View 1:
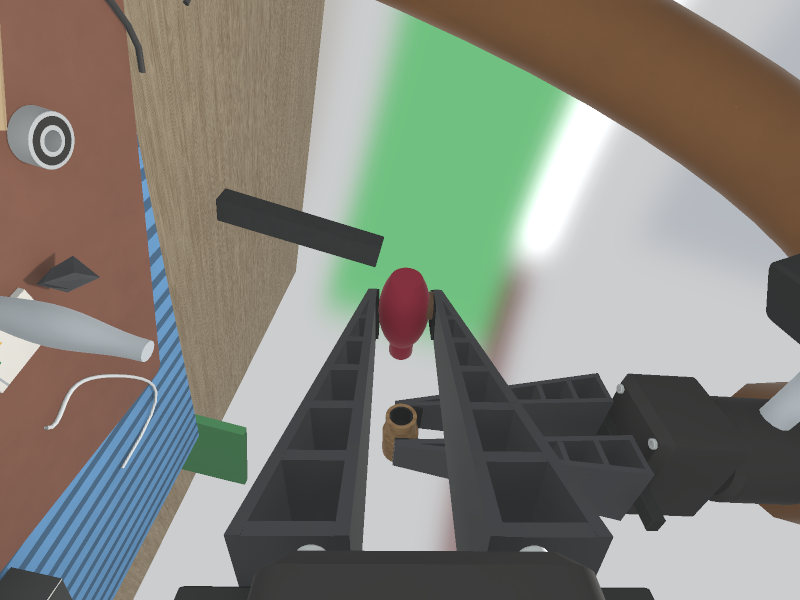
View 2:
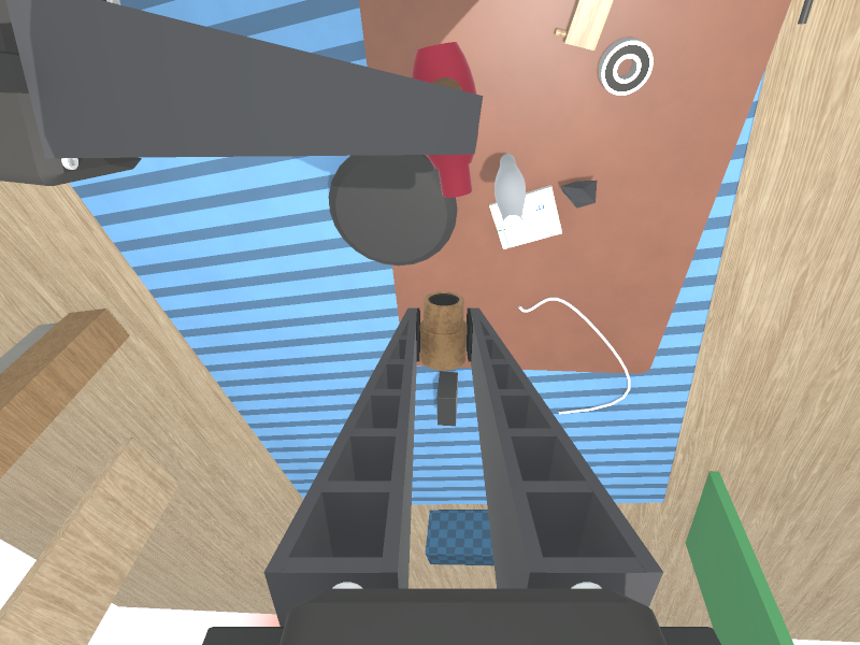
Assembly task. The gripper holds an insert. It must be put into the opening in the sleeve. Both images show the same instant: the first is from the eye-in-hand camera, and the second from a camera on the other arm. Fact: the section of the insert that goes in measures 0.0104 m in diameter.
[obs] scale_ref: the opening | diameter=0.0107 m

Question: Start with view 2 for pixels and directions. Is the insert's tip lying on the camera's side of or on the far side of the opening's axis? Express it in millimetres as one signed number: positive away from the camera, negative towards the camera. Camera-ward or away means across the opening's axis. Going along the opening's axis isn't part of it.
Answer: 2
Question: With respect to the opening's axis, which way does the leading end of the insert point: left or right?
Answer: right
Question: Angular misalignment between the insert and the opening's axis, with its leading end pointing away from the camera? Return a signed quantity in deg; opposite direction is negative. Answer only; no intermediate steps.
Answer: 1.5
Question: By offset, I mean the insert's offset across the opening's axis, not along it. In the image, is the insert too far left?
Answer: No
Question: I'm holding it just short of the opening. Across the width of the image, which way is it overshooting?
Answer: To the right.
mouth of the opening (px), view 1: [401, 415]
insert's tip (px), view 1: [400, 351]
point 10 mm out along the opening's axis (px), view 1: [402, 401]
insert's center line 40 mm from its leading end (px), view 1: [406, 285]
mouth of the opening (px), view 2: [443, 299]
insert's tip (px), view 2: [457, 193]
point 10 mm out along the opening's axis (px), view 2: [444, 274]
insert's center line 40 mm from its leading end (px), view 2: [438, 60]
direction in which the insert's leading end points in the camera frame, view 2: [0.17, 0.87, 0.45]
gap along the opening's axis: 39 mm
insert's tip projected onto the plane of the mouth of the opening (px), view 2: [454, 297]
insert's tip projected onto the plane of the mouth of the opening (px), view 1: [397, 409]
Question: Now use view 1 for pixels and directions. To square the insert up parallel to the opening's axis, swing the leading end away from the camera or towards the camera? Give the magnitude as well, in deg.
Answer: towards, 9.7 degrees
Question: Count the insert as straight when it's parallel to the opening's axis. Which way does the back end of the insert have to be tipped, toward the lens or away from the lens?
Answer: Away from the lens
